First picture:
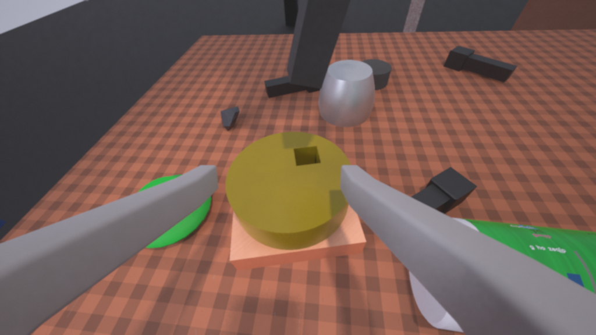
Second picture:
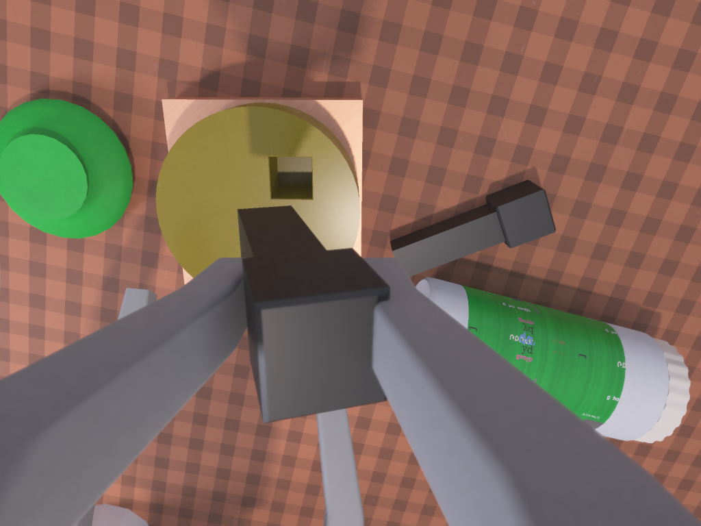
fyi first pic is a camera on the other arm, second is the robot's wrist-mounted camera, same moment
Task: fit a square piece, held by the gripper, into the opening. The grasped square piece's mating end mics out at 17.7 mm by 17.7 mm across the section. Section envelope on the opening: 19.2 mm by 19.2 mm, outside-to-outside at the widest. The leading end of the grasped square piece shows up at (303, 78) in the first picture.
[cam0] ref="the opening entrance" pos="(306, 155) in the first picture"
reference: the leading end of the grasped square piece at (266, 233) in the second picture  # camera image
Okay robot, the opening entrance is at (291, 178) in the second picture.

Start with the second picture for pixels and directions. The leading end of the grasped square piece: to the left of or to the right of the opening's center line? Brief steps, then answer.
Tip at (266, 233), opening at (291, 178)
Gap along the axis ≈ 67.7 mm
Pushed straight in, it lands at (289, 188)
Its miss has a component of 2.4 px to the left
Scale that way ≈ 2.18 px/mm
Offset = 2.4 / 2.18 = 1.1 mm
=> left

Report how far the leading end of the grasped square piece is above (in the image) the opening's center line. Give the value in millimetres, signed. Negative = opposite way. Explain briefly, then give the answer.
Tip at (266, 233), opening at (291, 178)
Gap along the axis ≈ 67.7 mm
Pushed straight in, it lands at (289, 188)
Its miss has a component of 10.2 px toward the bottom of the picture
Scale that way ≈ 2.16 px/mm
Offset = 10.2 / 2.16 = 4.7 mm
=> -4.7

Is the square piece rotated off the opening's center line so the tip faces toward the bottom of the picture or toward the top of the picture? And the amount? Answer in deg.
1° down

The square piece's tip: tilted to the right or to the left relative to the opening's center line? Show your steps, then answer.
Tip at (266, 233)
50 mm back along its center line: (293, 288)
If it were straight, that would be at (234, 295)
The difference has a component of 57.9 px to the right
At about 4.09 px/mm, that's 57.9 / 4.09 = 14.2 mm
Its back end leans asin(14.2 / 50) = 16° that way, so its tip points to the left
=> left
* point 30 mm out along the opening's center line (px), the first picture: (305, 125)
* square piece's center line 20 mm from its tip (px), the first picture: (313, 40)
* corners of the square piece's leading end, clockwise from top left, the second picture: (237, 209), (291, 205), (293, 255), (241, 260)
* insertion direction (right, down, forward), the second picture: [0.00, -0.36, 0.93]
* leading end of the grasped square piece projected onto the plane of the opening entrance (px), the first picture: (306, 159)

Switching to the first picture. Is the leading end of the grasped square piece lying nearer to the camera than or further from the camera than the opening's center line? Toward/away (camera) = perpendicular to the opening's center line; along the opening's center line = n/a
nearer

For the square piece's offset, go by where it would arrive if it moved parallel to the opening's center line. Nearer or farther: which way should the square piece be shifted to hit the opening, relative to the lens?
Farther
